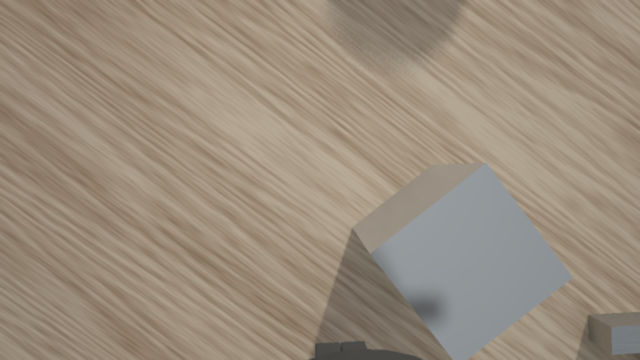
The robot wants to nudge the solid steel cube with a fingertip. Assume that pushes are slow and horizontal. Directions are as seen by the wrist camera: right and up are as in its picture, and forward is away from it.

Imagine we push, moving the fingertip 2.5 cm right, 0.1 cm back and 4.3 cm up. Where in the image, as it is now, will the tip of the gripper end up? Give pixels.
(402, 245)

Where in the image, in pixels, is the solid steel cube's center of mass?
(442, 247)

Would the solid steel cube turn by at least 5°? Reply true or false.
true
